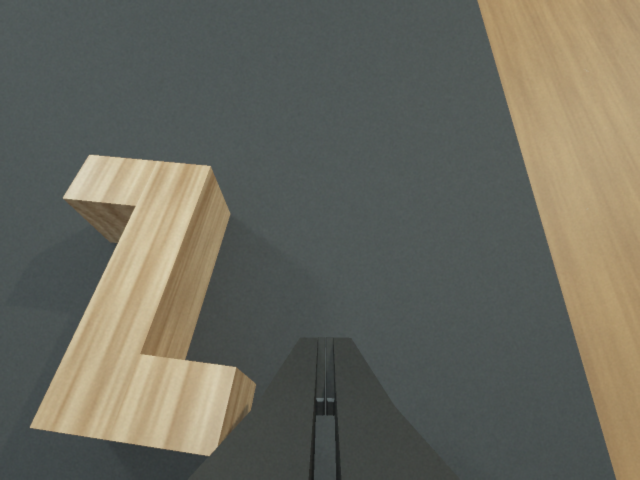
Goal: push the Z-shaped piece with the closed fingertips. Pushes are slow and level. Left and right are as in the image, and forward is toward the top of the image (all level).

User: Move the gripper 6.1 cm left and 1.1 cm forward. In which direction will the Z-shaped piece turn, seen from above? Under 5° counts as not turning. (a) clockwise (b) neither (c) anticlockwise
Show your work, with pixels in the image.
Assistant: The push goes from (325, 343) to (130, 309).
In the image, it goes mostly left.
The center of mass is at (158, 290). Projected to the push's height, it's at (150, 282).
The push's line passes below the center of mass.
Pushing left, below the center of mass, turns it clockwise.
Answer: a

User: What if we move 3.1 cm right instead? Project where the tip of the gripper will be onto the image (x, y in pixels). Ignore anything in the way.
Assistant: (429, 342)

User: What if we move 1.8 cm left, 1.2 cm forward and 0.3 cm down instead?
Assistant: (268, 308)

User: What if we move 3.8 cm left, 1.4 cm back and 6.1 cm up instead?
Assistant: (25, 335)

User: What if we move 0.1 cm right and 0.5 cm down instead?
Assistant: (330, 347)

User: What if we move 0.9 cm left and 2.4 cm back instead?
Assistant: (291, 438)
